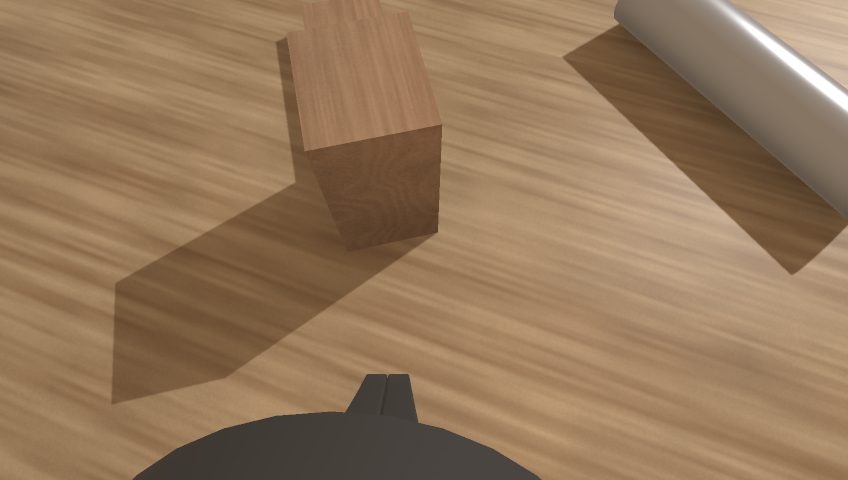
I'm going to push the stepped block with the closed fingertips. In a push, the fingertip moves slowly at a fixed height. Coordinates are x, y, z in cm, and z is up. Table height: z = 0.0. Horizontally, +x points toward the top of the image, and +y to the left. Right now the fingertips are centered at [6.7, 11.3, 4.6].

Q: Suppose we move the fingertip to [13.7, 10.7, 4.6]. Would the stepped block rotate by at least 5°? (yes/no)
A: yes

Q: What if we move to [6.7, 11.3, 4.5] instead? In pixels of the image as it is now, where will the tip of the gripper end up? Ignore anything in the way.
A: [388, 382]

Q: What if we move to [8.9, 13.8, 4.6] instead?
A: [292, 295]

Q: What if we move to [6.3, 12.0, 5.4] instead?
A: [353, 394]

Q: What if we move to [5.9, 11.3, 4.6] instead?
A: [387, 414]

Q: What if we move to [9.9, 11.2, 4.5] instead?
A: [393, 259]

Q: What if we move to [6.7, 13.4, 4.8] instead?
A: [300, 381]

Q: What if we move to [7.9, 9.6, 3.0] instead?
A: [452, 343]

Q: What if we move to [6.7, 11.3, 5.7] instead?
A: [383, 376]
